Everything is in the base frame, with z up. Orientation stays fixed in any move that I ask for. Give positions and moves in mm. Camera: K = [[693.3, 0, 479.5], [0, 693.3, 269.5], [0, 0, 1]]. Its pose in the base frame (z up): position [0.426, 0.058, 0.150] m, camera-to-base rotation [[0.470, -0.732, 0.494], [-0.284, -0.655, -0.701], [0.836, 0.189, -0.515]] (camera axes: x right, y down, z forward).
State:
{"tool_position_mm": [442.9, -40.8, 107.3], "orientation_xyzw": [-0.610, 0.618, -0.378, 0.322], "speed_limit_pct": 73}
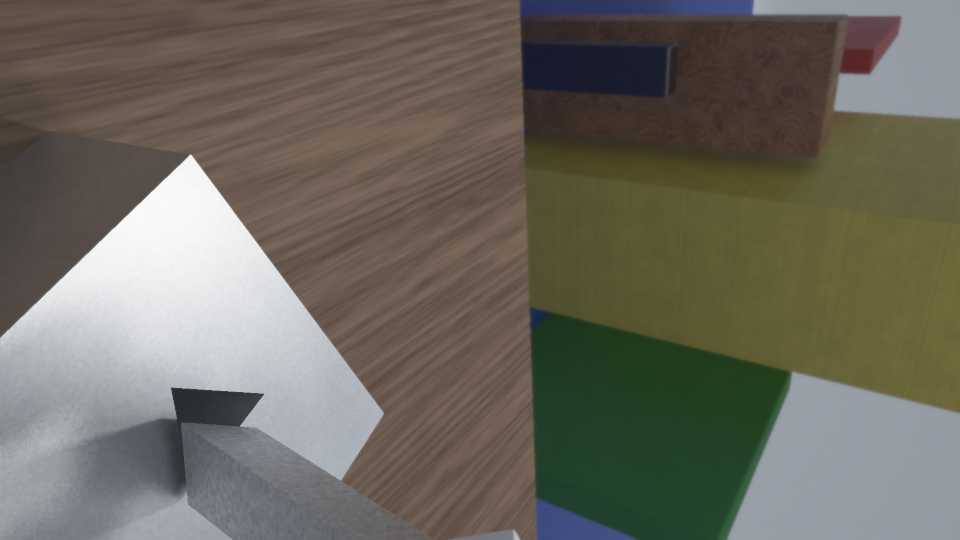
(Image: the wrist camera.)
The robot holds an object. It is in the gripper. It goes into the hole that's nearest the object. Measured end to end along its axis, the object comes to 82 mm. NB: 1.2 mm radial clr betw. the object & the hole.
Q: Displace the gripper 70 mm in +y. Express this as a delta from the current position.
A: [0.0, 70.0, 0.0]
